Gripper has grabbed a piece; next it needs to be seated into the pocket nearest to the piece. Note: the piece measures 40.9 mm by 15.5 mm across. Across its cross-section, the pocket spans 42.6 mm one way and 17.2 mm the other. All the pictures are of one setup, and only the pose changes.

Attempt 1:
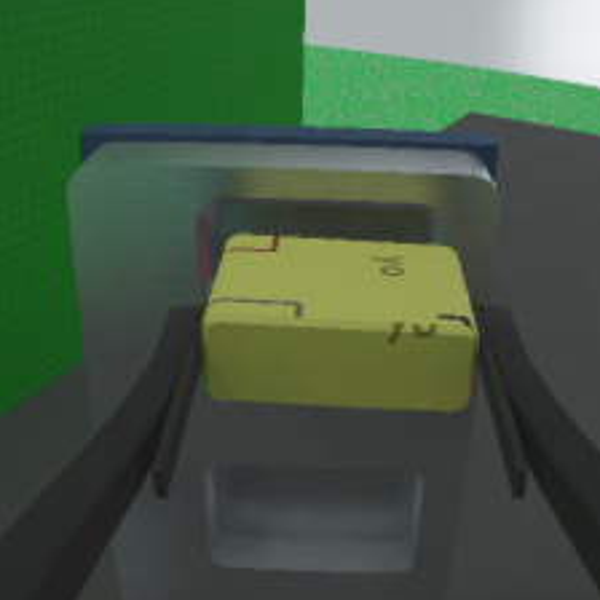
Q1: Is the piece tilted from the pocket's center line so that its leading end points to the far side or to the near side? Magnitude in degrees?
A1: 1° to the near side
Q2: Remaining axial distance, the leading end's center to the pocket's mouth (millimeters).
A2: 9.3 mm

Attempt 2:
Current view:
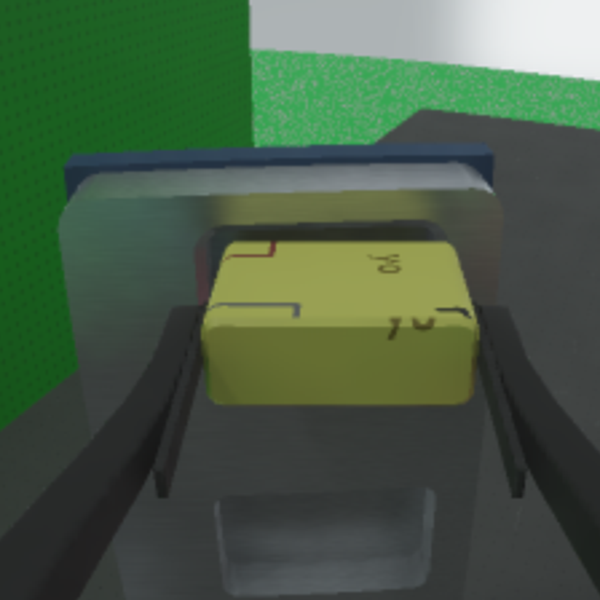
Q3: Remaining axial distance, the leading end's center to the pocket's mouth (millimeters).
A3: 4.5 mm

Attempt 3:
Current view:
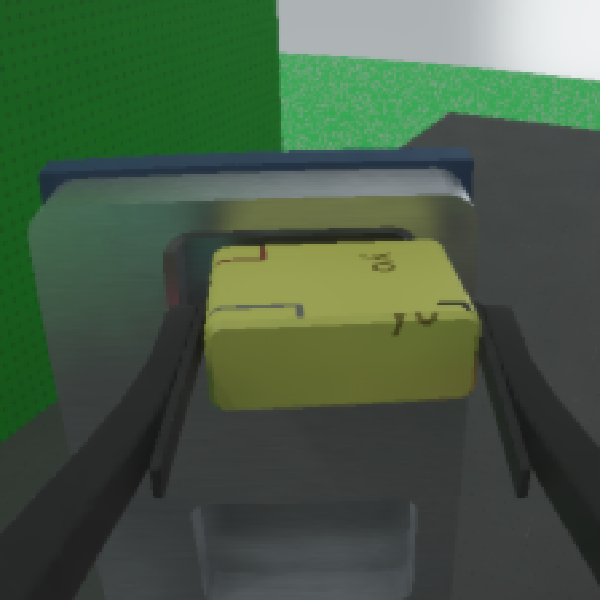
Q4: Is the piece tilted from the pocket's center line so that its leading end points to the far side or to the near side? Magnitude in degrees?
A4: 1° to the far side
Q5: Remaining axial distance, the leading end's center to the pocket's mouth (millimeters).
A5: 1.3 mm

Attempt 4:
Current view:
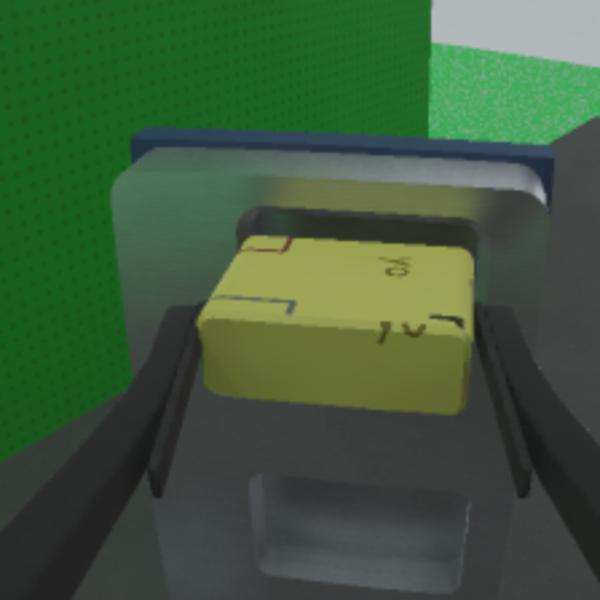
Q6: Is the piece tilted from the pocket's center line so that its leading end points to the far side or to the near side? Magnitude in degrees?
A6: 0°
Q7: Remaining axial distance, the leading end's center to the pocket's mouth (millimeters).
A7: 4.5 mm

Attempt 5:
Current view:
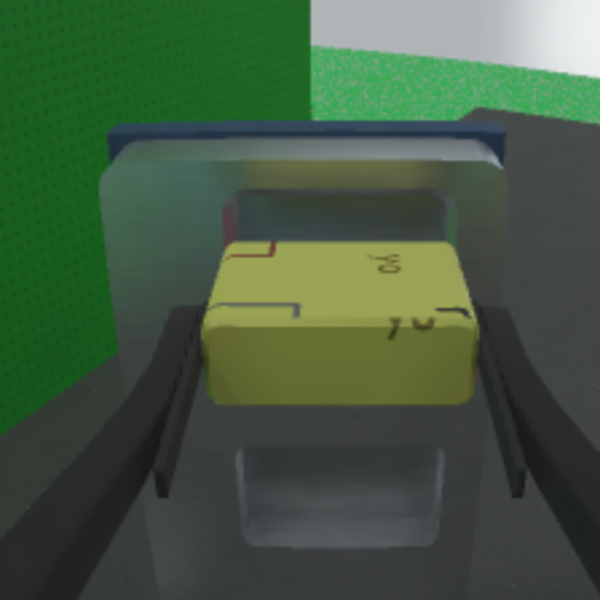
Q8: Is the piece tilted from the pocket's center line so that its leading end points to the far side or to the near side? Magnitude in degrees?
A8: 0°
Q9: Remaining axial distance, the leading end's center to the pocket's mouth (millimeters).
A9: 18.9 mm

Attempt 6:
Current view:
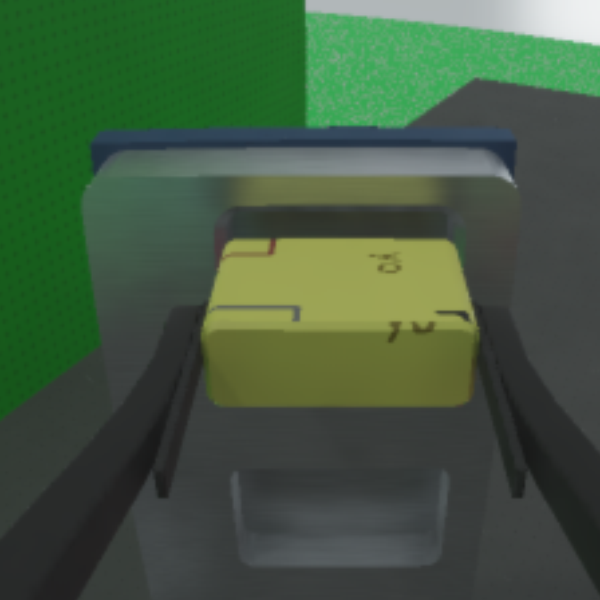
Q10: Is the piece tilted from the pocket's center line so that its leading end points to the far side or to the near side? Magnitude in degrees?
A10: 0°
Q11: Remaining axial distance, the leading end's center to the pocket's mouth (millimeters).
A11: 7.3 mm

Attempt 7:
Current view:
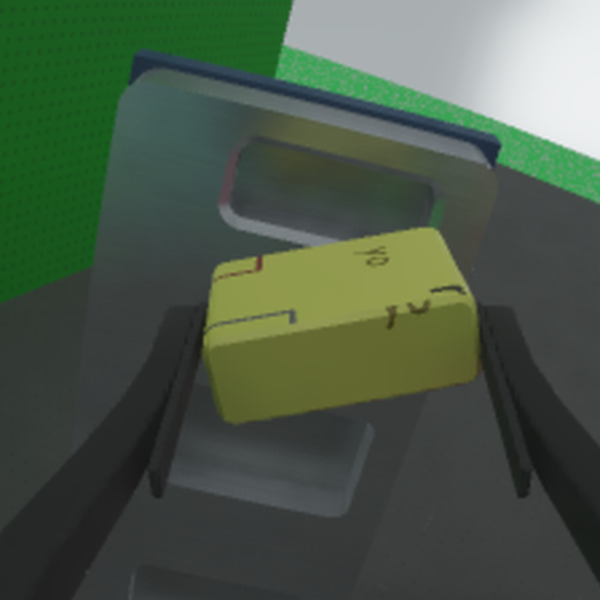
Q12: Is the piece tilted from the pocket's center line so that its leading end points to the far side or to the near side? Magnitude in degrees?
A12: 1° to the far side
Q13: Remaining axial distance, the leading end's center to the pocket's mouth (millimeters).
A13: 30.4 mm

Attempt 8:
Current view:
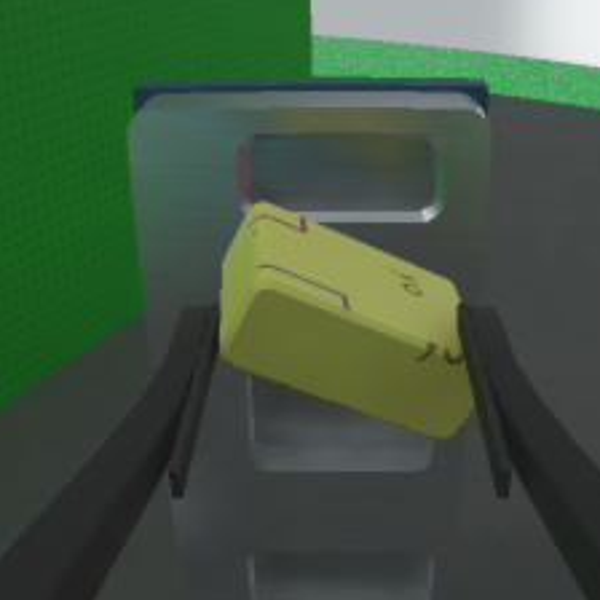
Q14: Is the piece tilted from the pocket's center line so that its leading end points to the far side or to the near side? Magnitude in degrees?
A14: 2° to the near side
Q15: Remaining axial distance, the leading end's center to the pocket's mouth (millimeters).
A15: 43.5 mm
